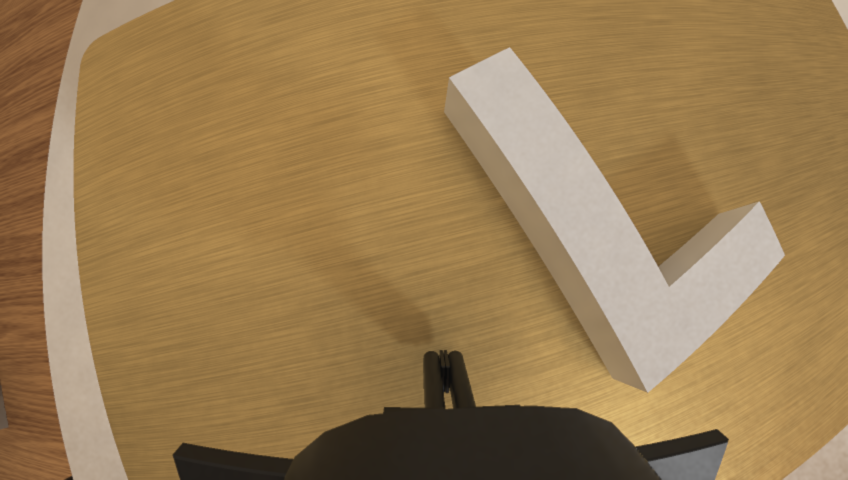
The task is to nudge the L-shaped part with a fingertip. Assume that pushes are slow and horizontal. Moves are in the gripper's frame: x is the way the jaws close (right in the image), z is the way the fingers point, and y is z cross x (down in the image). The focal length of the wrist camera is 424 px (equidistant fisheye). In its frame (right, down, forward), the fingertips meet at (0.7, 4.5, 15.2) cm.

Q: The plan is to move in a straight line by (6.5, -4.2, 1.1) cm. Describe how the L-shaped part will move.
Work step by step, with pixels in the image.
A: The push goes from (442, 362) to (604, 246).
In the image, it goes mostly right.
The center of mass is at (623, 239). Projected to the push's height, it's at (618, 240).
The push's line passes through the center of mass.
Pushing right, through the center of mass, slides it with almost no turn.
Answer: It slides along with almost no turn.

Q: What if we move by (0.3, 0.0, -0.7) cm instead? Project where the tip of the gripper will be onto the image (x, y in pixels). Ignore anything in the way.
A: (452, 370)
